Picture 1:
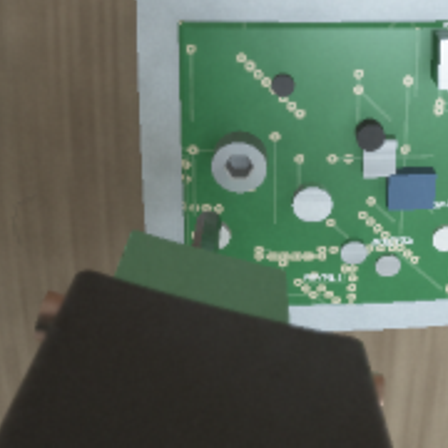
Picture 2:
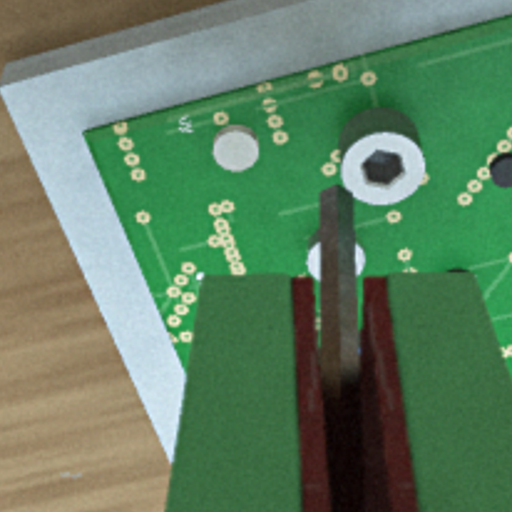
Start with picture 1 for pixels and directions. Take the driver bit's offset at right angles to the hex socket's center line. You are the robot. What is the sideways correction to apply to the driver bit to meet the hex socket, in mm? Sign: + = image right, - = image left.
+3.8 mm
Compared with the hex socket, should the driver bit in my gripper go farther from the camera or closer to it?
It should go closer to the camera.
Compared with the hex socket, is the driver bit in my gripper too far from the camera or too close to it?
It's too far from the camera.
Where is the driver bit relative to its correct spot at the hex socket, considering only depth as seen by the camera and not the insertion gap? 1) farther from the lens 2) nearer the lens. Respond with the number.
1
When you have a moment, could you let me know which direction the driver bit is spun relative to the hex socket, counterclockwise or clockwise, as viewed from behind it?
Clockwise
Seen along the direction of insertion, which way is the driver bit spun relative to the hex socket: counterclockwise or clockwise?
It's spun clockwise.
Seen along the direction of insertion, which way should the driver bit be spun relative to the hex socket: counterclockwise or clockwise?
It should be spun counterclockwise.
